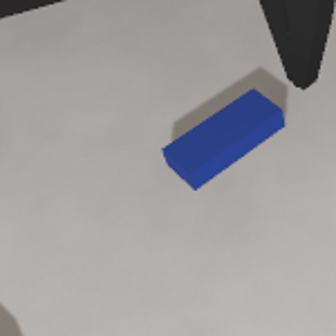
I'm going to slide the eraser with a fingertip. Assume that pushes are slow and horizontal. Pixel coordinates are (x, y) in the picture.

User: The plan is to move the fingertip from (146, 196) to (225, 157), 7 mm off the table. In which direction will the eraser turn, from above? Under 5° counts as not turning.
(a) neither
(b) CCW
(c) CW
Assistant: b
